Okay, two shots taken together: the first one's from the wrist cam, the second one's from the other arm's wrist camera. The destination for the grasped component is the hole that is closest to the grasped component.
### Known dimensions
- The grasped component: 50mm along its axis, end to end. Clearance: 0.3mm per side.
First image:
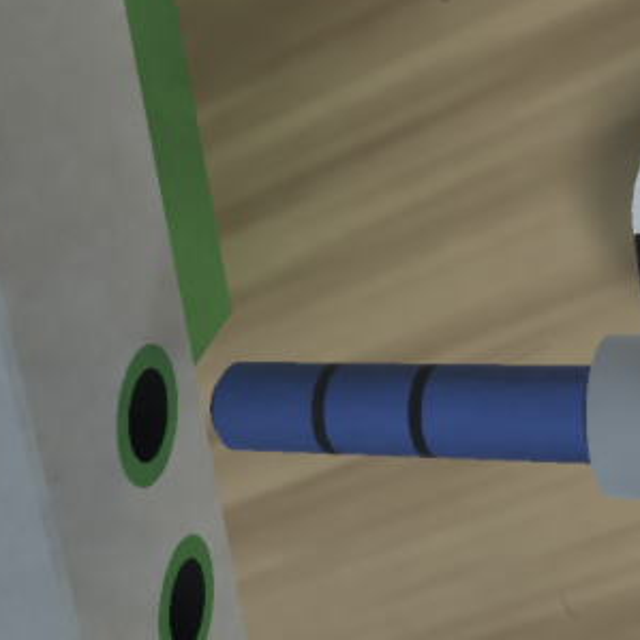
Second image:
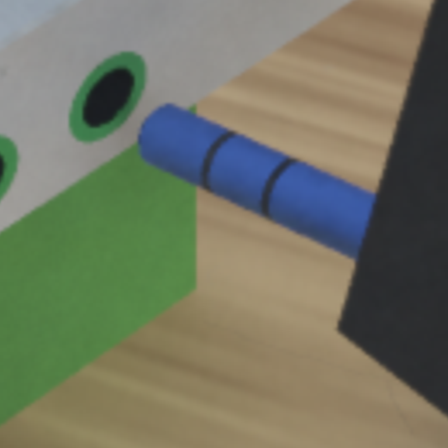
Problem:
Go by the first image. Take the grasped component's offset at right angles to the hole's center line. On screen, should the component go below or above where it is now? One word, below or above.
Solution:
below

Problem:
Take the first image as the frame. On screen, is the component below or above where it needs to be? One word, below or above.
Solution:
above

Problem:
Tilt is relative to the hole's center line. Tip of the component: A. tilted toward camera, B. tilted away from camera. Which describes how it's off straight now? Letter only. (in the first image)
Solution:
B
